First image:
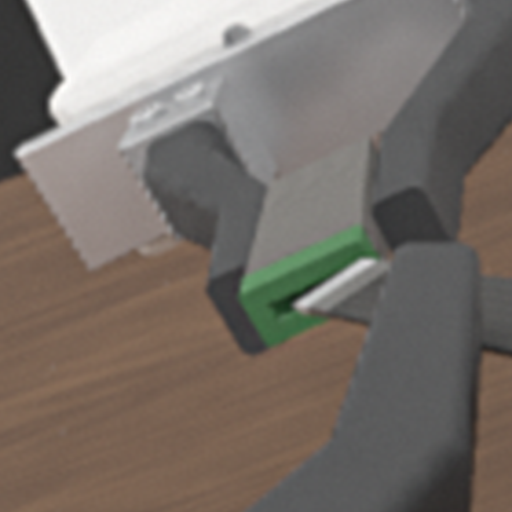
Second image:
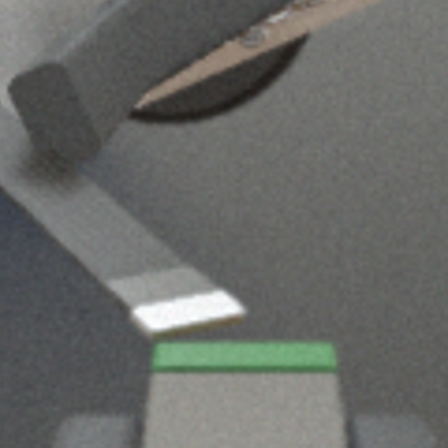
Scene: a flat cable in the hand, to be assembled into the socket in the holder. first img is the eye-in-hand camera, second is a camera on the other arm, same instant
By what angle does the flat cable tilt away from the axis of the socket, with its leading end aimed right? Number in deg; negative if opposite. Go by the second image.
29
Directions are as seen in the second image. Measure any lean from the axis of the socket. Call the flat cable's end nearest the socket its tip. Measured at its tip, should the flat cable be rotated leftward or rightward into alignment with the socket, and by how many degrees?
Leftward, 29°
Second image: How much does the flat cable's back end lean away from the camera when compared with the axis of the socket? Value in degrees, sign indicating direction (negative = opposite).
-6
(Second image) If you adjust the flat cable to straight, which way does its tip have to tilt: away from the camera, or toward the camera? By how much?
Toward the camera, 6 degrees
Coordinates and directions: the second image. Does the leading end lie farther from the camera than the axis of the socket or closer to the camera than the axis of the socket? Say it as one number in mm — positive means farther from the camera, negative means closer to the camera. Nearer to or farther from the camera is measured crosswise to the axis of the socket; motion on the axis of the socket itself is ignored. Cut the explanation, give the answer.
-2.2
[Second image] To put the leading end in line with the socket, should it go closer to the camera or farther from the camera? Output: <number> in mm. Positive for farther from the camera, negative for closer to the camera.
2.2
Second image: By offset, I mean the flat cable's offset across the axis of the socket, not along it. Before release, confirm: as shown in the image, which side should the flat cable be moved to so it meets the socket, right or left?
Right
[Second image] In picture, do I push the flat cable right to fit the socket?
Yes
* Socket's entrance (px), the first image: (313, 294)
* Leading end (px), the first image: (331, 285)
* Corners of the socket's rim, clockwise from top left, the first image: (270, 305), (348, 270), (355, 283), (278, 319)
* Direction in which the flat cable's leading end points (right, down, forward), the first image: [-0.45, -0.08, 0.89]
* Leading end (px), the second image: (199, 325)
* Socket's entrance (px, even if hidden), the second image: (244, 382)
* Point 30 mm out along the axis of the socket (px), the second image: (244, 261)
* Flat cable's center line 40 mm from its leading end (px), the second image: (23, 164)
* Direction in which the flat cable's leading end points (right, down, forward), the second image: [0.48, 0.48, -0.74]
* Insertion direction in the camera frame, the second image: [0.00, 0.44, -0.90]
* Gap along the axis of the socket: 6.8 mm
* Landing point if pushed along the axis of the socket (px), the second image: (197, 355)
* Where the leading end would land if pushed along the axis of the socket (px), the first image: (335, 261)
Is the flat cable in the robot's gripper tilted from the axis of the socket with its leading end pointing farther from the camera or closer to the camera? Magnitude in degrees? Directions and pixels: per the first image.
Farther, 23°
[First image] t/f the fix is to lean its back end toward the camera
false
